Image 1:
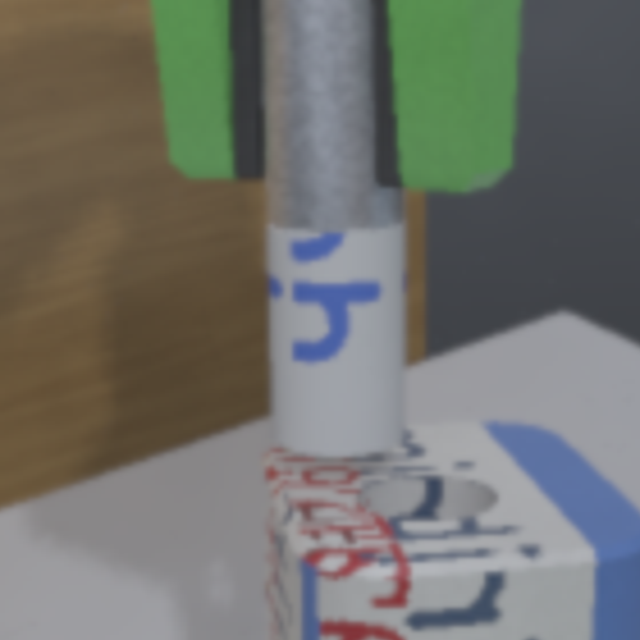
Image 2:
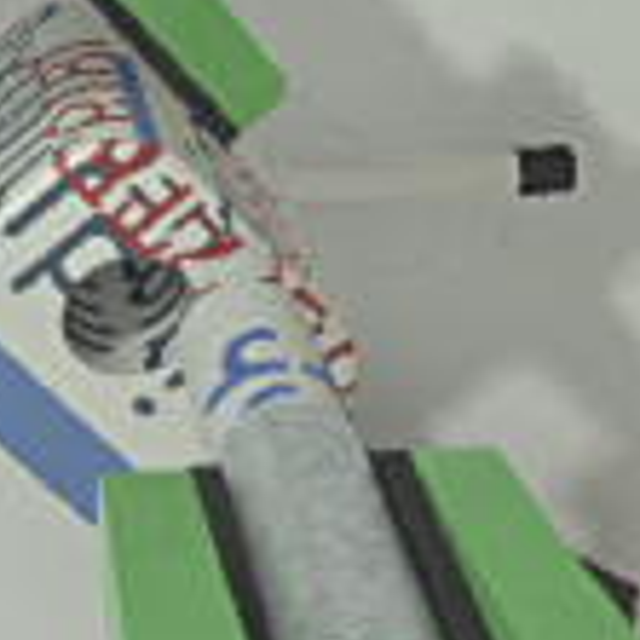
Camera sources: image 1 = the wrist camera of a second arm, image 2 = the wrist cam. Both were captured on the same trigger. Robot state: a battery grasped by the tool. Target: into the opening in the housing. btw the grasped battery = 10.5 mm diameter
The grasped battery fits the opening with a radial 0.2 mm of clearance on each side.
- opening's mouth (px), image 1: (427, 497)
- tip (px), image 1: (338, 441)
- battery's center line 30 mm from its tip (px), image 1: (332, 59)
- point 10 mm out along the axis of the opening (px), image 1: (428, 370)
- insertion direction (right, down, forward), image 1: [0.03, 0.97, 0.24]
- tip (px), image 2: (241, 336)
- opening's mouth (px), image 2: (130, 317)
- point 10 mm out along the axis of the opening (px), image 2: (147, 384)
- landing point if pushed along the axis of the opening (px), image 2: (234, 316)
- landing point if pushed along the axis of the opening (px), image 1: (339, 478)
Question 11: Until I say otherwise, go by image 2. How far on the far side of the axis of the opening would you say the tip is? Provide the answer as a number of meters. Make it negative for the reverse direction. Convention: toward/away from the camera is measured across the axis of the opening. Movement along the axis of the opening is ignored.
0.003
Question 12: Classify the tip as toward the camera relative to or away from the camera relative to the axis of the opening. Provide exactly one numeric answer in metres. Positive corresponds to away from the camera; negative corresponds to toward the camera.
0.003
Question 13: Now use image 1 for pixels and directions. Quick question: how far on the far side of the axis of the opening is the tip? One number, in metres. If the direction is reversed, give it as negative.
0.005
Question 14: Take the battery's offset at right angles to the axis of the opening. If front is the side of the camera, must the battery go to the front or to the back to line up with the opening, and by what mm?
To the front, 5 mm.
